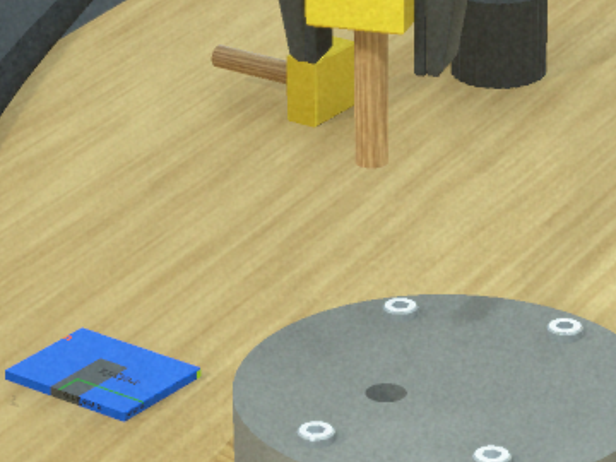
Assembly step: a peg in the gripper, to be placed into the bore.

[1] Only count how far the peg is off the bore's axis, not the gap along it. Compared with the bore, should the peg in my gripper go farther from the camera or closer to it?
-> It should go farther from the camera.
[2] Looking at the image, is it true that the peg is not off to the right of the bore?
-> Yes
